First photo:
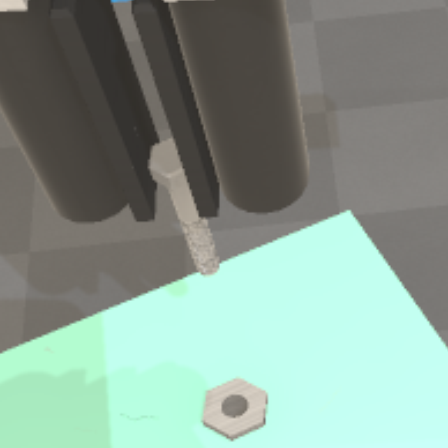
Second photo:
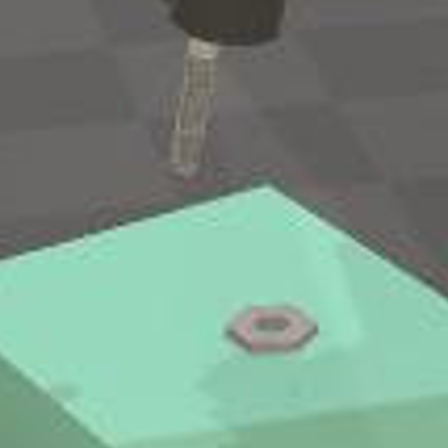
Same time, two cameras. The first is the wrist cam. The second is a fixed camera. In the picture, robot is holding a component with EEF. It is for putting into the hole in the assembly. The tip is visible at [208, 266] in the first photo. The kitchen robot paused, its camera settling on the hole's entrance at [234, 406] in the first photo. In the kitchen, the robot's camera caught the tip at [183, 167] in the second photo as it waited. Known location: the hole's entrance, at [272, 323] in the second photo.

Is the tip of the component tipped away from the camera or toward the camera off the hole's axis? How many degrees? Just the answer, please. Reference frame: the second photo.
1 deg toward

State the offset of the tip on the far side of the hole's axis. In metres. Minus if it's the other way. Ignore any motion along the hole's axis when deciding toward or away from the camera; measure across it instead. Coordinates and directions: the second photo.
-0.0020

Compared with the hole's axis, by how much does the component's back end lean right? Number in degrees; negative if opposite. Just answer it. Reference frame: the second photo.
10
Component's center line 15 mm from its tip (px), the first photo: [185, 198]
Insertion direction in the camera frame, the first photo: [0.05, 0.57, 0.82]
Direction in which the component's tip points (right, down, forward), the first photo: [0.05, 0.41, 0.91]
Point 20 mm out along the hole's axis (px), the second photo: [270, 143]
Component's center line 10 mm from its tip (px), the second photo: [199, 74]
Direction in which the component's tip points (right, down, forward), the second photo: [-0.16, 0.93, 0.33]
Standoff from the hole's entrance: 0.0185 m
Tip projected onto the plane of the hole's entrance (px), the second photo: [186, 334]
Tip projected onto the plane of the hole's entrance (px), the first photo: [229, 353]
